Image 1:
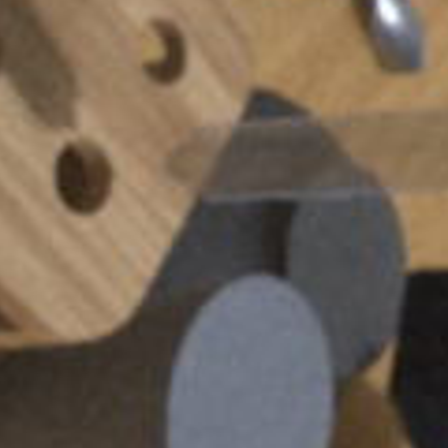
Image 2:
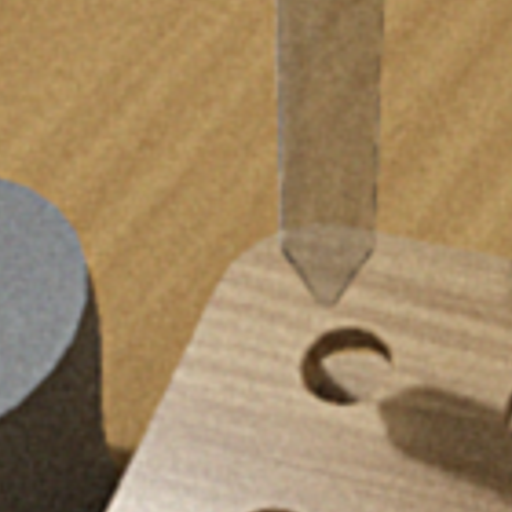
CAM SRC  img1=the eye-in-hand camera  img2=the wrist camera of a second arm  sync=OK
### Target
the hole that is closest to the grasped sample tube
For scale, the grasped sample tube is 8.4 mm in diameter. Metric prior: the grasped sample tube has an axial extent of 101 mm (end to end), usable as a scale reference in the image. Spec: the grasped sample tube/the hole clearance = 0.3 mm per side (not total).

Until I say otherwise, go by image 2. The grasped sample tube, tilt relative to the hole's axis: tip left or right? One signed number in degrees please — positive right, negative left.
-10.9
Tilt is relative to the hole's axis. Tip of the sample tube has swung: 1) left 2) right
1
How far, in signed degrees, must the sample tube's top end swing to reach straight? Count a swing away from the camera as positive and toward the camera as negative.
-4.7°
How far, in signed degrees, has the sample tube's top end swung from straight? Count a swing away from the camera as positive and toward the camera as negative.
+4.7°
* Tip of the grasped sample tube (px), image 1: [169, 164]
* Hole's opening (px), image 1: [85, 176]
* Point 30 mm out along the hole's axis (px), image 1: [302, 151]
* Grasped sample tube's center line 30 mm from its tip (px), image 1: [362, 153]
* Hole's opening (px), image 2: [346, 365]
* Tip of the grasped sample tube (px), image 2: [326, 298]
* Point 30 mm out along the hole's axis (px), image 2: [292, 170]
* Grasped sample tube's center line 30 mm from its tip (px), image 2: [329, 40]
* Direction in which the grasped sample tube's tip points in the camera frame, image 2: [-0.08, 0.64, 0.76]
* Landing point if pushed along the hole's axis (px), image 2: [345, 367]
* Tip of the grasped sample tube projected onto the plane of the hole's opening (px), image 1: [86, 174]
